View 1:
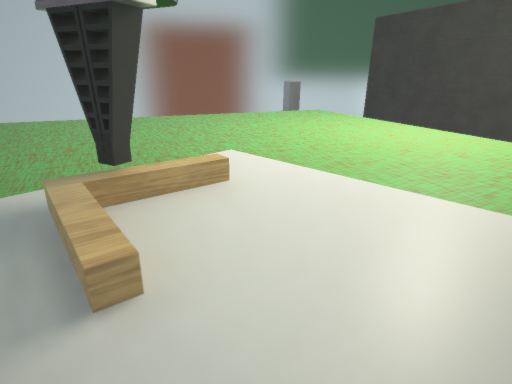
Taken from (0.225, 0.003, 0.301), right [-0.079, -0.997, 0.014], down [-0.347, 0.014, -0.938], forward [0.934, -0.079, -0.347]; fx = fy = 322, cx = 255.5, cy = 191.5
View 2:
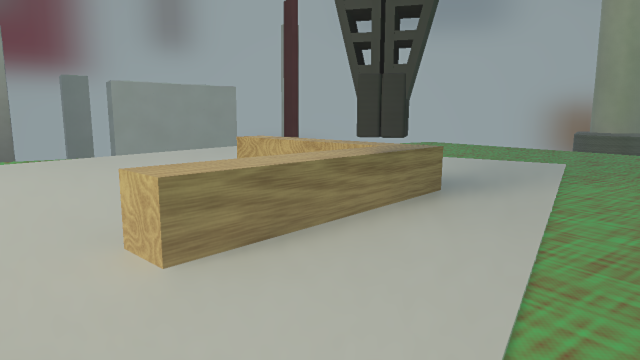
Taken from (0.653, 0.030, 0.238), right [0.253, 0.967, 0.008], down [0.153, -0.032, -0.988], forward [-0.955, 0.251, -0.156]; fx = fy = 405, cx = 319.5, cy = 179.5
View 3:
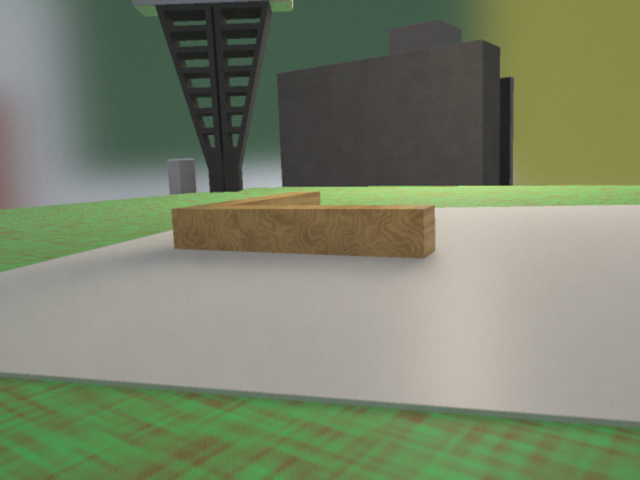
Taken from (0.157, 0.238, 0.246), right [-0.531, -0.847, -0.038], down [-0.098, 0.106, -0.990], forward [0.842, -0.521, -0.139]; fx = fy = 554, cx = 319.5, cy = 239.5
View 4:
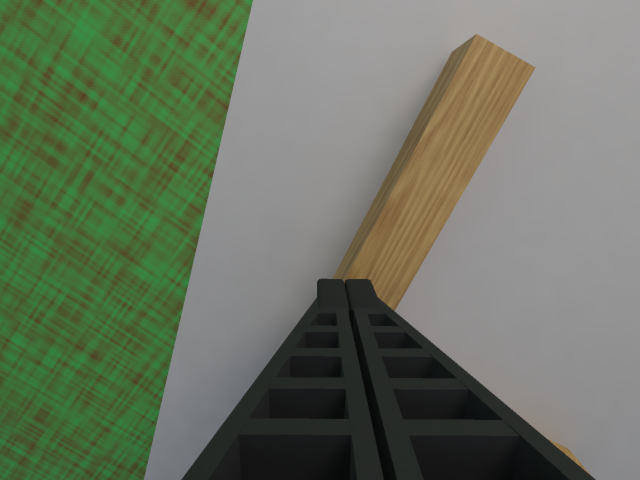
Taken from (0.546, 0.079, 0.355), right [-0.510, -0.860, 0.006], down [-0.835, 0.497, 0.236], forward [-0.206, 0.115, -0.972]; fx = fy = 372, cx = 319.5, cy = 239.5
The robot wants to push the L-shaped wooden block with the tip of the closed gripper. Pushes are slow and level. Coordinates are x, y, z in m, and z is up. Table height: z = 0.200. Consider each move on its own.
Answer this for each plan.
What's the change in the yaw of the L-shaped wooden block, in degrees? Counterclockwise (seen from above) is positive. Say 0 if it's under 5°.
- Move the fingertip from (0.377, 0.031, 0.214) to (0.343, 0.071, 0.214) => -17
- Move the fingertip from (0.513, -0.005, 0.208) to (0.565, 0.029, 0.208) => 20
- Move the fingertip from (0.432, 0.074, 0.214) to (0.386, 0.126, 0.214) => -13
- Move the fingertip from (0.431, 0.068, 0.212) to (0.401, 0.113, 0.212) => -14
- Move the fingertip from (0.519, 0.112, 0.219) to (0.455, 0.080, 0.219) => 0
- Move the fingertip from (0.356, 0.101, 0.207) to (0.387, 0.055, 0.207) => 20
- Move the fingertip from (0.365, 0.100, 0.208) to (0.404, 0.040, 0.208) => 31
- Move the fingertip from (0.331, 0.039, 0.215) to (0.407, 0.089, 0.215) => -13
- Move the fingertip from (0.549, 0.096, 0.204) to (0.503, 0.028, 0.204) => -25
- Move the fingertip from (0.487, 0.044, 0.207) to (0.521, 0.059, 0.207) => 17
